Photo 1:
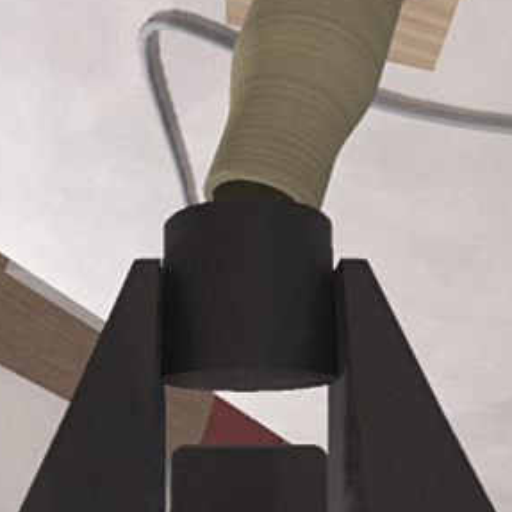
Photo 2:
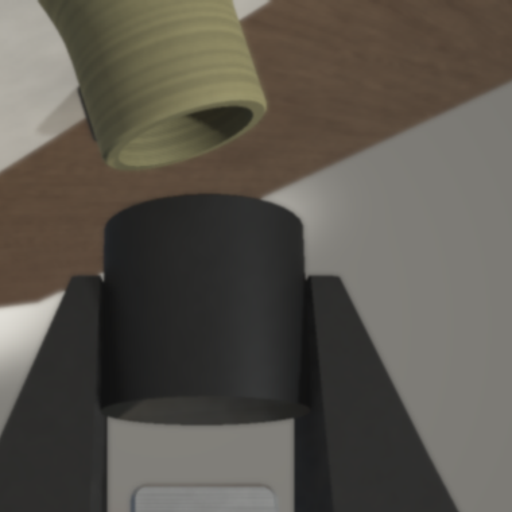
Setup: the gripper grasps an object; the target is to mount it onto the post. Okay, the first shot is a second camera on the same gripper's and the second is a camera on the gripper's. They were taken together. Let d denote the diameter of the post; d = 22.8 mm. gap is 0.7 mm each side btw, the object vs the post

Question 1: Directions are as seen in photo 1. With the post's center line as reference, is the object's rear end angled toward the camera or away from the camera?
away
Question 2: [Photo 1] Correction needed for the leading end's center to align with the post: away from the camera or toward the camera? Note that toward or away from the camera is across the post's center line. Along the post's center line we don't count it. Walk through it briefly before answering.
Photo 1: leading end at [247, 227], post at [258, 208]
Photo 2: leading end at [203, 230], post at [185, 137]
Let g be the gap along the axis, d the offset away from photo 1's camera, and s the offset to the right in photo 1
s ≈ -0.8 mm
In photo 1 it looks 3.7 mm out along the axis: 0.87 g + 0.48 d = 3.7
In photo 2 it looks 13.3 mm out along the axis: 0.96 g - 0.27 d - 0.06 s = 13.3
Solving: g = 10.6 mm, d = -11.5 mm
Answer: away
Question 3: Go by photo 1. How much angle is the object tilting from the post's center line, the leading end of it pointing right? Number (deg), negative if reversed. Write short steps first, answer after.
Leading end at [247, 227]
20 mm back along its center line: [248, 342]
If it were straight, that would be at [211, 332]
The difference has a component of 38.4 px right
At about 6.13 px/mm, that's 38.4 / 6.13 = 6.3 mm
Its rear end leans asin(6.3 / 20) = 18° that way, so its leading end points left
Answer: -18
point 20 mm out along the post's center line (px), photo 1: [227, 301]
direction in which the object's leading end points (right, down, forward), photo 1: [0.00, -0.97, 0.24]
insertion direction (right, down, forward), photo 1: [0.30, -0.88, 0.36]
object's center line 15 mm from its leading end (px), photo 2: [204, 331]
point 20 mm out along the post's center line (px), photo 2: [232, 280]
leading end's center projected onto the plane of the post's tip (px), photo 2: [181, 162]
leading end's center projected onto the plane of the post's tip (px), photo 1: [264, 177]
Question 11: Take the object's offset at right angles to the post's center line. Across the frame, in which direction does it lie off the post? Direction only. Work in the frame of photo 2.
left
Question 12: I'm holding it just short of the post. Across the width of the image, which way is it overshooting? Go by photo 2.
To the left.
